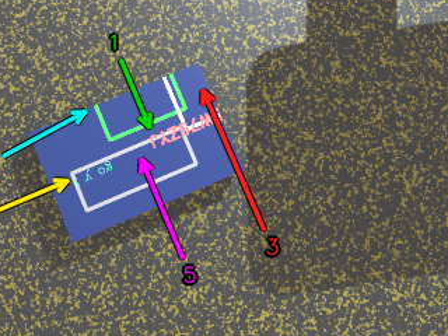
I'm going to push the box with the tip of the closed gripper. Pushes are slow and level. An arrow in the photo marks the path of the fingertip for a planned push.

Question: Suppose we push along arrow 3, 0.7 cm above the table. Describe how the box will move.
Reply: It slides, and turns counterclockwise by about 50° (seen from above).

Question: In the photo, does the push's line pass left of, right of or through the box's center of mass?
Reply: Right of it

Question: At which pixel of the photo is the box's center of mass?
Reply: (136, 152)

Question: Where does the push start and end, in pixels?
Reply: From (263, 229) to (203, 91)
